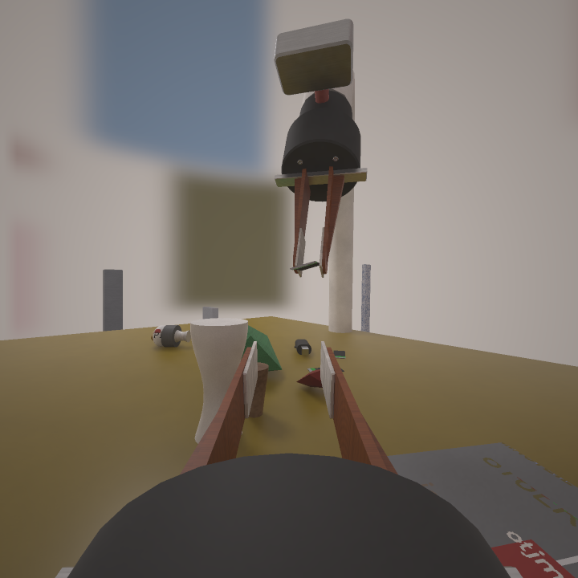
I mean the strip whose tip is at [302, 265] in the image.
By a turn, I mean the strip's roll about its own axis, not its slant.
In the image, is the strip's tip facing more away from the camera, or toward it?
toward

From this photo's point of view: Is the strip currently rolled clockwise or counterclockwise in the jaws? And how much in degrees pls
counterclockwise, 17°

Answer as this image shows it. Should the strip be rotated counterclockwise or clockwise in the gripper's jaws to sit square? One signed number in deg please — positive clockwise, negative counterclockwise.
17
